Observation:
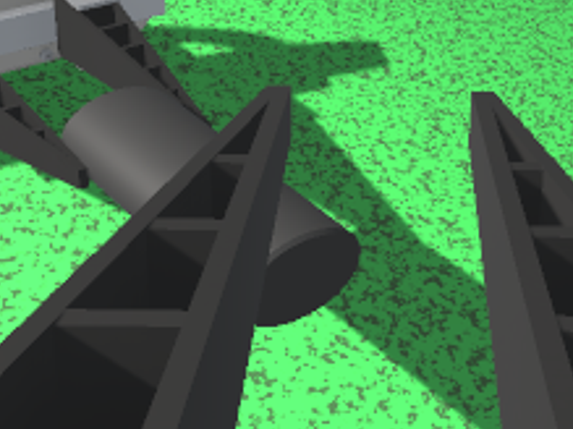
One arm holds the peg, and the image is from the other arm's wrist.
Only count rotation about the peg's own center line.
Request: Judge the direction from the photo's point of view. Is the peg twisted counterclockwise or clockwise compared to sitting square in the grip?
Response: clockwise
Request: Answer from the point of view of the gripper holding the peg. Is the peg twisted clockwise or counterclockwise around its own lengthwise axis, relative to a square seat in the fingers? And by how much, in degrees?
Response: counterclockwise, 4 degrees
